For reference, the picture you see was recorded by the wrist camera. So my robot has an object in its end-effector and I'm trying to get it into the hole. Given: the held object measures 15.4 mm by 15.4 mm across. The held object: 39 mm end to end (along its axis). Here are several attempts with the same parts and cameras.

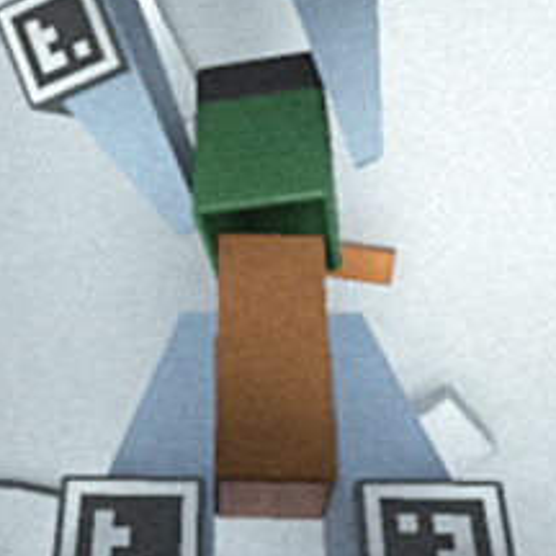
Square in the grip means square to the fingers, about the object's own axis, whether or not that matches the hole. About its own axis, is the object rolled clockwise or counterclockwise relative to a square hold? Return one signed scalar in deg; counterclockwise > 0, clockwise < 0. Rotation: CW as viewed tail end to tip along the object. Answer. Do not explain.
0

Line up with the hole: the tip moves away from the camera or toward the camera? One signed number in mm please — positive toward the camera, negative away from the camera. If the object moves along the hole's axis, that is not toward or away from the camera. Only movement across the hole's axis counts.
-2
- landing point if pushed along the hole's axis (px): (267, 235)
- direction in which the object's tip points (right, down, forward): [0.03, -0.84, 0.54]
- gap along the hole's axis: 5 mm

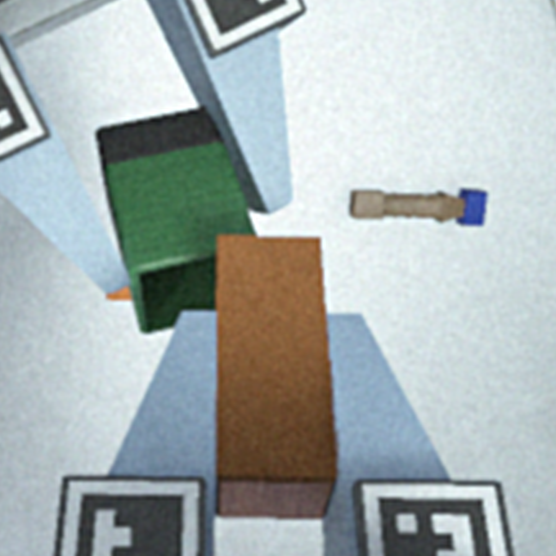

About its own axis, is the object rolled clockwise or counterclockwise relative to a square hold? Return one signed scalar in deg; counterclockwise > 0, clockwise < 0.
0

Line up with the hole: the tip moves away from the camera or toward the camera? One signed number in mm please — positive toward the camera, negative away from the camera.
-10
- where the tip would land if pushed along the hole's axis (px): (258, 238)
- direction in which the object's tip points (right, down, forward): [0.02, -0.84, 0.54]
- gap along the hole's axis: 5 mm

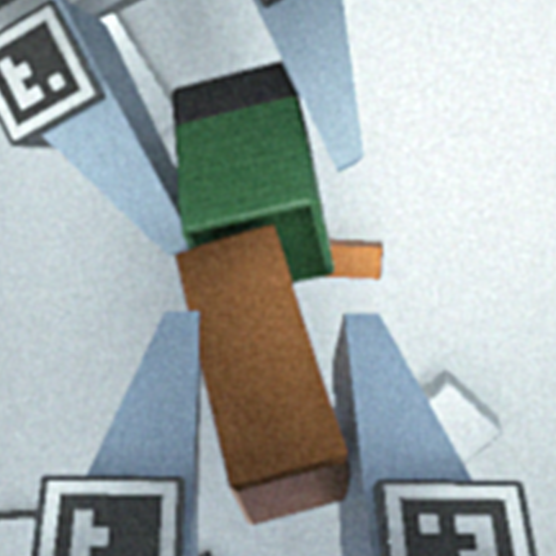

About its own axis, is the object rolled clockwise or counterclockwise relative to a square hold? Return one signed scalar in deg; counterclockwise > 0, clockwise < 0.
11

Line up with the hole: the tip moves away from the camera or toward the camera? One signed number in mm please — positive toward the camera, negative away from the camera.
-4
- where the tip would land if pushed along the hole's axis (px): (229, 244)
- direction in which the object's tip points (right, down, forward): [-0.20, -0.81, 0.56]
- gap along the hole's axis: 4 mm

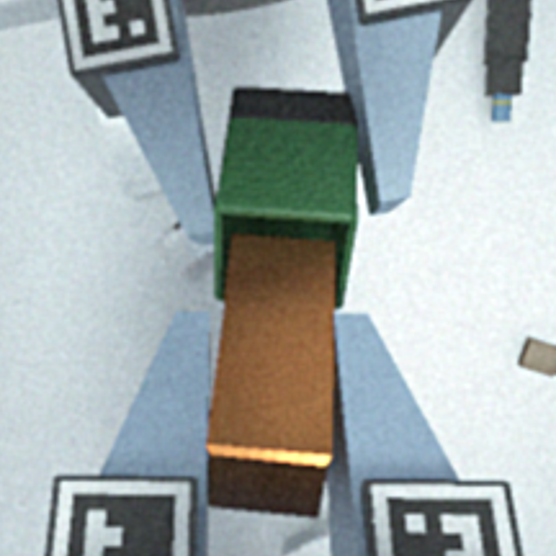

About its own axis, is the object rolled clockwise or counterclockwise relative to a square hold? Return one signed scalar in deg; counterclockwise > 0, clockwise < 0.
0

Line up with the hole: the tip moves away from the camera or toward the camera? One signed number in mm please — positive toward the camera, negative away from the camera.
1
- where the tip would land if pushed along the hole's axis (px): (281, 269)
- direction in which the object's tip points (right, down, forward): [0.12, -0.74, 0.66]
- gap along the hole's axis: 0 mm

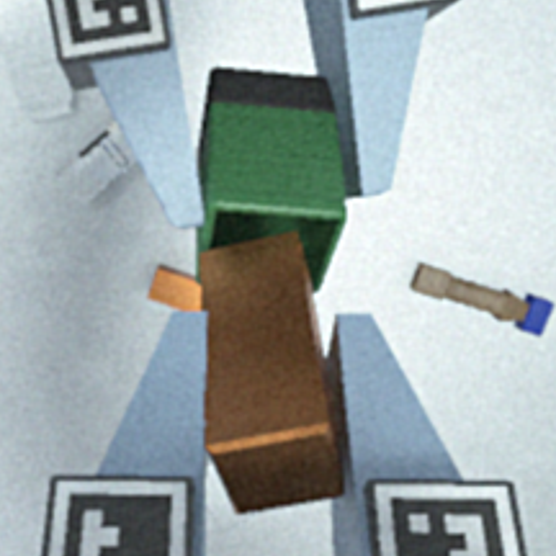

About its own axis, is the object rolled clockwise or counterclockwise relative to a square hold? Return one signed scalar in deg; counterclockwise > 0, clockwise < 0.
15

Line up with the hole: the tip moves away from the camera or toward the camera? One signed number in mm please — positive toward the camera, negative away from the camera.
1
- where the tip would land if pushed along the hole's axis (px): (258, 257)
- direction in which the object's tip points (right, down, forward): [-0.02, -0.67, 0.74]
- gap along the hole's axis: 4 mm

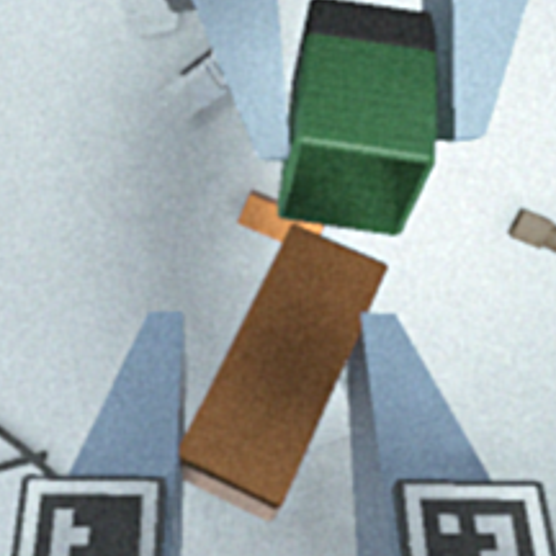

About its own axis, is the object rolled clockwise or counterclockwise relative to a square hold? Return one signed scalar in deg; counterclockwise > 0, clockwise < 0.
-1

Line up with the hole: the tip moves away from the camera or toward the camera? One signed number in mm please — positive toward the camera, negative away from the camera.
0
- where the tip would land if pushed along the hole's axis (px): (339, 192)
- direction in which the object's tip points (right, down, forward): [0.44, -0.84, 0.32]
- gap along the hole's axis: 13 mm

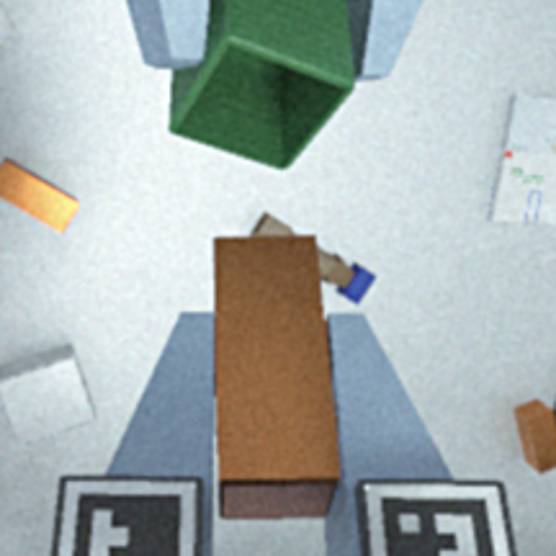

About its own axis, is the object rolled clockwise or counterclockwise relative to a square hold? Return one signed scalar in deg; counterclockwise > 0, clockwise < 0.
0

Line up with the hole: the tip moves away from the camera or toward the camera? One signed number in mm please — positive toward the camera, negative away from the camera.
16
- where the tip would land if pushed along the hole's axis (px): (260, 180)
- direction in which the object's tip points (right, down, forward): [-0.01, -0.85, 0.52]
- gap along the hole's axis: 16 mm

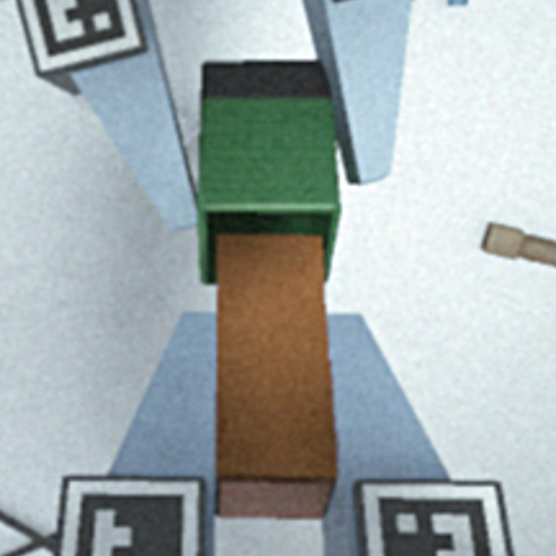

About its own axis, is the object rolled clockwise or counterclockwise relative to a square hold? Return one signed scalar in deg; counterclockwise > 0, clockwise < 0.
0

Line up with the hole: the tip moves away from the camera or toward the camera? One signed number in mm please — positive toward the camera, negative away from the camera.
0
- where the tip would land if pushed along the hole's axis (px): (266, 249)
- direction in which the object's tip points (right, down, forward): [0.02, -0.84, 0.54]
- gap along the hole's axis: 2 mm
